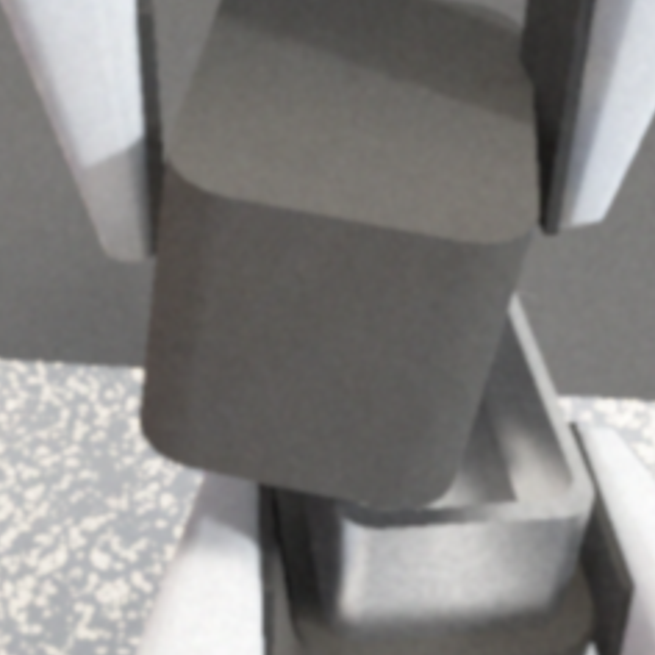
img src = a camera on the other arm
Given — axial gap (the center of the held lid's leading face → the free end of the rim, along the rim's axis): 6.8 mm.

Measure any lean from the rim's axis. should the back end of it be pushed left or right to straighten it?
left
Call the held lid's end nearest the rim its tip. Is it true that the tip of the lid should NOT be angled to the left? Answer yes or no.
yes
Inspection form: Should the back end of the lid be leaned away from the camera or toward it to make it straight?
The back end should be leaned 2° toward the camera.
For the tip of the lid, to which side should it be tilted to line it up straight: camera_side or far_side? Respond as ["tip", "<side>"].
["tip", "far_side"]
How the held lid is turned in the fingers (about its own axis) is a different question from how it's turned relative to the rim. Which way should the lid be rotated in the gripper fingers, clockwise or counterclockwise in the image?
Counterclockwise
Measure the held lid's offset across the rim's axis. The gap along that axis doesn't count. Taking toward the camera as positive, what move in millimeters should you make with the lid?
-2.4 mm
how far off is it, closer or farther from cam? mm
closer, 2.4 mm
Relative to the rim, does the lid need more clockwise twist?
No.
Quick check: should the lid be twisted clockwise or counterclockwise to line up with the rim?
counterclockwise
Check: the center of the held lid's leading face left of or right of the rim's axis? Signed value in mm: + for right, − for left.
-13.4
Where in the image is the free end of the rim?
(431, 386)
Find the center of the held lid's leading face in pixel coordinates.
(312, 342)
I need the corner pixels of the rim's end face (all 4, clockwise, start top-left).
(289, 280), (505, 269), (604, 514), (340, 532)
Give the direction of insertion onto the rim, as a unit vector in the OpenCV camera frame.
[-0.01, 0.79, 0.61]
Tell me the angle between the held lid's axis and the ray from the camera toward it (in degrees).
49 deg
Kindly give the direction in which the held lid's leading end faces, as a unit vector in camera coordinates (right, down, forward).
[-0.12, 0.80, 0.59]
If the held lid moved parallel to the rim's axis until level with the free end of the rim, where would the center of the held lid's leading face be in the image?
(309, 387)
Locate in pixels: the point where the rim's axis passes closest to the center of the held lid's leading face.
(438, 341)
